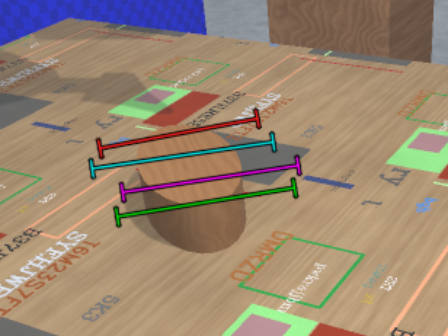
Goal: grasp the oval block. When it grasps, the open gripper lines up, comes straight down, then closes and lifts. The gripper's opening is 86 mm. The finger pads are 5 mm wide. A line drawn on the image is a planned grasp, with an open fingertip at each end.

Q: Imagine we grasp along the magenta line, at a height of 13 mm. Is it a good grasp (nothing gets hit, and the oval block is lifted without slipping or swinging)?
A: Yes.
